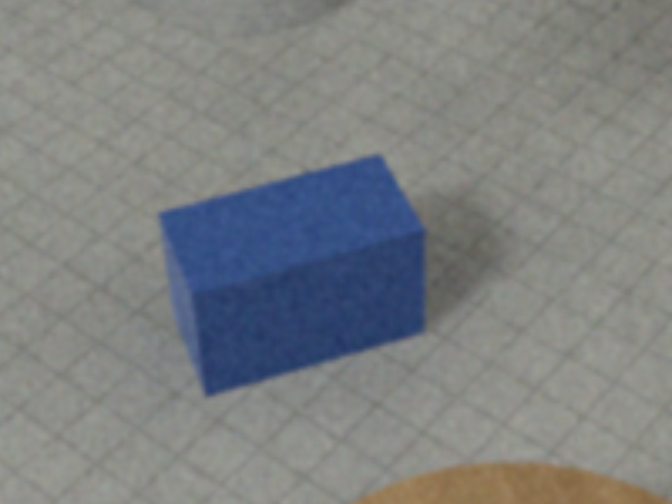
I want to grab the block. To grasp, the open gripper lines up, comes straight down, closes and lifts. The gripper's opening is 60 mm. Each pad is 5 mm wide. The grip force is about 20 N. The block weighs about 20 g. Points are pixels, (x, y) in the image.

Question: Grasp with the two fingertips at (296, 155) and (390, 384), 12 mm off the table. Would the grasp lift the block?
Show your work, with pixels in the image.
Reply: Way in: clear.
The fingers overlap it by 13 mm from their tips.
Width at the pads: 21 mm
Once gripped, the pads press on it head-on.
Weight: about 20 g
Center of mass: (294, 274), 9 mm horizontally from the middle of where it's gripped
The pads can hold that.
Answer: Yes
